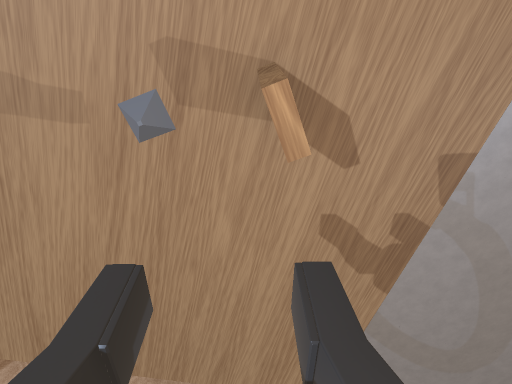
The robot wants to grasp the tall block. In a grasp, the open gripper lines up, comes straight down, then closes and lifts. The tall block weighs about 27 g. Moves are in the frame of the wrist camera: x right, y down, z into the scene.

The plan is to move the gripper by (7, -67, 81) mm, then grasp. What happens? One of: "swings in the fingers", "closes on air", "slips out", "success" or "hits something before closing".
hits something before closing

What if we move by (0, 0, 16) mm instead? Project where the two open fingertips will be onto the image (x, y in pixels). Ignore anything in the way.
(163, 274) and (287, 272)
